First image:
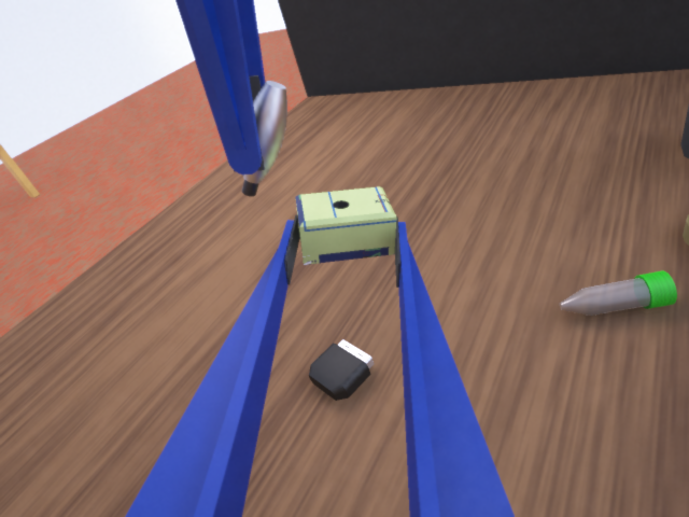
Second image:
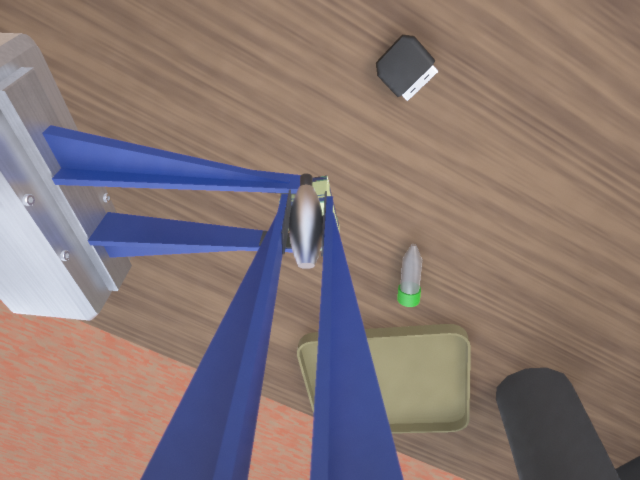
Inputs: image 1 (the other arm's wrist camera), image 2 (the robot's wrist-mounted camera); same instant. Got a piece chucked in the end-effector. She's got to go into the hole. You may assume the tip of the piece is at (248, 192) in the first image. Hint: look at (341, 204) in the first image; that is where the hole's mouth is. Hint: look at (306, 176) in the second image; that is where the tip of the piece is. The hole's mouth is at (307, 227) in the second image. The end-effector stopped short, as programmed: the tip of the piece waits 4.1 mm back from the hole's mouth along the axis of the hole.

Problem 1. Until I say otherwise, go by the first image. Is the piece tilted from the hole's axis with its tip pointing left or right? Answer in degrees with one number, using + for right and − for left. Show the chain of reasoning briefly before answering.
Tip at (248, 192)
30 mm back along its center line: (271, 104)
If it were straight, that would be at (232, 99)
The difference has a component of 37.7 px right
At about 3.49 px/mm, that's 37.7 / 3.49 = 10.8 mm
Its back end leans asin(10.8 / 30) = 21° that way, so its tip points left
Answer: -21
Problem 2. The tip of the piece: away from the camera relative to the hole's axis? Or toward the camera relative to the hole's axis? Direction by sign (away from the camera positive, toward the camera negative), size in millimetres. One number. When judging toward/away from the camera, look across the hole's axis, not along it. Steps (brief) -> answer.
The first image: tip at (248, 192), hole at (341, 204)
The second image: tip at (306, 176), hole at (307, 227)
Let g be the gap along the axis, d the offset away from the first image's camera, and s the offset to the right in the first image
s ≈ -29.5 mm
In the first image it looks 5.0 mm out along the axis: 0.87 g + 0.49 d + 0.06 s = 5.0
In the second image it looks -2.4 mm across the axis (right is positive): 0.96 d + 0.29 s = -2.4
Solving: g = 4.2 mm, d = 6.4 mm
Answer: 6.4
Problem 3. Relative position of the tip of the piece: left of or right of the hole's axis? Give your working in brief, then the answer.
Tip at (248, 192), hole at (341, 204)
Gap along the axis ≈ 4.1 mm
Pushed straight in, it lands at (250, 203)
Its miss has a component of 89.7 px left
Scale that way ≈ 3.04 px/mm
Offset = 89.7 / 3.04 = 29.5 mm
Answer: left
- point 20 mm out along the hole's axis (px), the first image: (338, 146)
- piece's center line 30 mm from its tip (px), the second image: (306, 250)
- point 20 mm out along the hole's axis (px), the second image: (304, 261)
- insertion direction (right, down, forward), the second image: [0.05, -0.71, 0.71]
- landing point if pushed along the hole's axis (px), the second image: (306, 170)
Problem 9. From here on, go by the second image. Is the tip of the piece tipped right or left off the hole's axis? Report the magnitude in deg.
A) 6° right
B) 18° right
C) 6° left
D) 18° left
C
